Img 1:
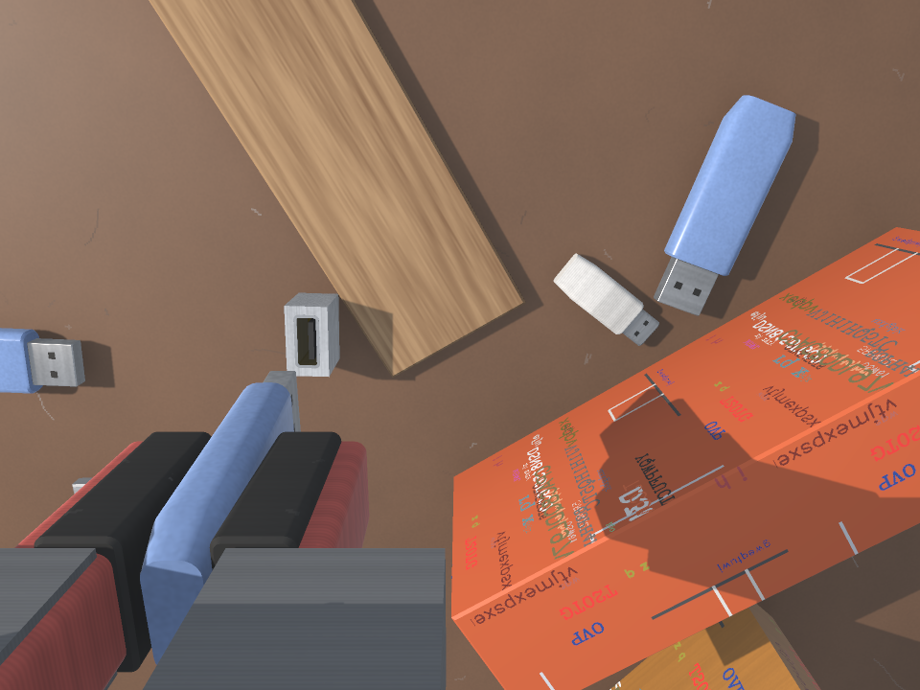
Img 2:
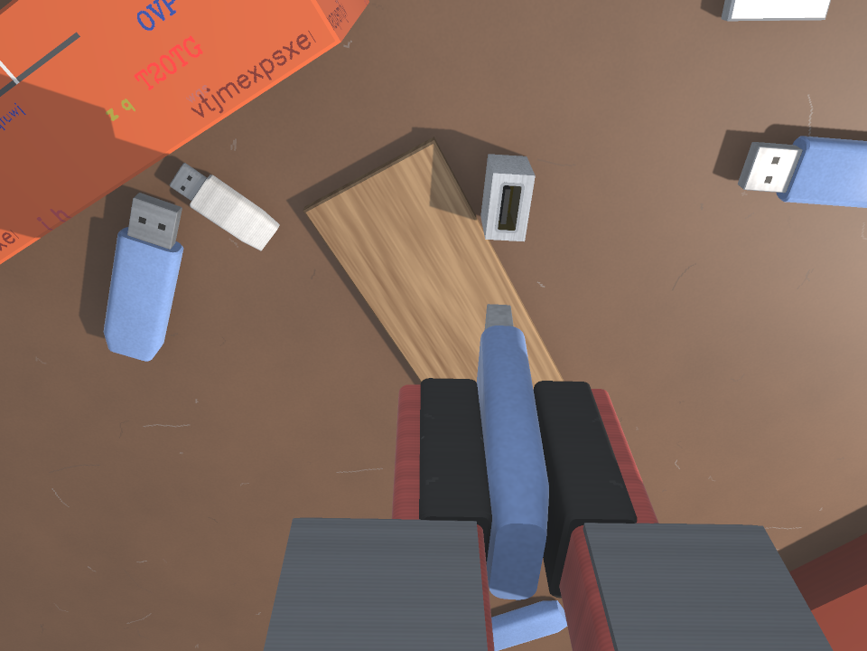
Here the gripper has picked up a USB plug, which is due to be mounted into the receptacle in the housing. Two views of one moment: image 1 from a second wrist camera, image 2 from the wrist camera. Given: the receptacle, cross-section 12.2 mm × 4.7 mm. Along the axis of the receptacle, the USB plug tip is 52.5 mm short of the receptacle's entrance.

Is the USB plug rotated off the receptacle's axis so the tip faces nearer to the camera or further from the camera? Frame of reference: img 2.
further
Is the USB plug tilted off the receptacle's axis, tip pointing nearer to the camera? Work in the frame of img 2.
no
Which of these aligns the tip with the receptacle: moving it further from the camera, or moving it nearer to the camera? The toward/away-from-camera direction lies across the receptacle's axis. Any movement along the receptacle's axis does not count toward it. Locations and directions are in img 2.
nearer
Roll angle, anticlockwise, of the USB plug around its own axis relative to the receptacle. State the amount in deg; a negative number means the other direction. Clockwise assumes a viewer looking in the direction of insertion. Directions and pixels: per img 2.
2
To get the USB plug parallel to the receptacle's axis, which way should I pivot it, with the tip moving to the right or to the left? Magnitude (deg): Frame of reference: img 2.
left, 2°
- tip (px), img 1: (285, 402)
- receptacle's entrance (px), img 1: (306, 341)
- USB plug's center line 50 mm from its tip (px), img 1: (189, 595)
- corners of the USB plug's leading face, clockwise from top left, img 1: (269, 370), (296, 370), (301, 434), (275, 434)
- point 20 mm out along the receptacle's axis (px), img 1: (287, 366)
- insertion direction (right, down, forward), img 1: [0.00, -0.28, 0.96]
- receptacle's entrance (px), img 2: (509, 208)
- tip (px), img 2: (496, 331)
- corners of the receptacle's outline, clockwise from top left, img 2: (503, 185), (521, 186), (515, 230), (497, 229)
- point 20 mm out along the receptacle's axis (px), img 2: (519, 241)
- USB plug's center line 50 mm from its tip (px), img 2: (514, 539)
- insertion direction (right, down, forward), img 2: [-0.01, -0.54, 0.84]
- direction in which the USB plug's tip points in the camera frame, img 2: [0.04, -0.51, 0.86]
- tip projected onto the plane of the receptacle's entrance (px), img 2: (477, 222)
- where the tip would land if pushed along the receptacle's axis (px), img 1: (338, 326)
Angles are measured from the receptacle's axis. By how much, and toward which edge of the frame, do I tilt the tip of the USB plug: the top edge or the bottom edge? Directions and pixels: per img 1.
2° toward the bottom edge
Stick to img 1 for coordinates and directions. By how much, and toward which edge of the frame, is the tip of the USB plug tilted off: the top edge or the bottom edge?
2° toward the top edge
